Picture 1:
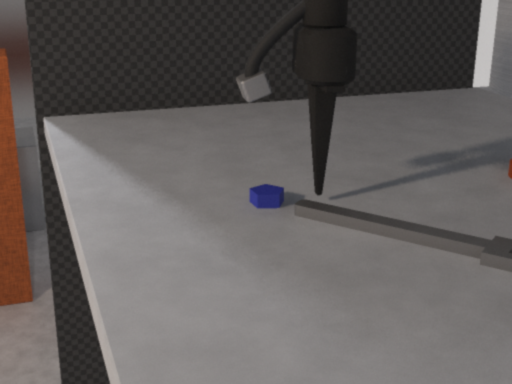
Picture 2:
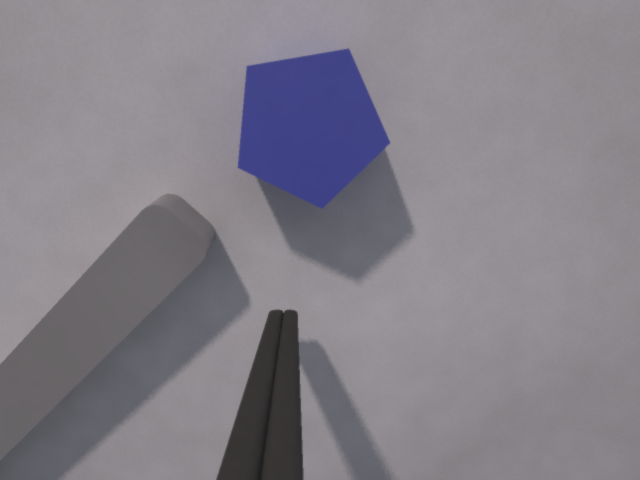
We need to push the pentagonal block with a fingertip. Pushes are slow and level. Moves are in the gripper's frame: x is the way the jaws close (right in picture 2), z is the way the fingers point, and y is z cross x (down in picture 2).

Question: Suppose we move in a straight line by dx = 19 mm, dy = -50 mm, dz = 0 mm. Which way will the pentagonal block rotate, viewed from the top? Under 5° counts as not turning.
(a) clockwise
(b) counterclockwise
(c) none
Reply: b
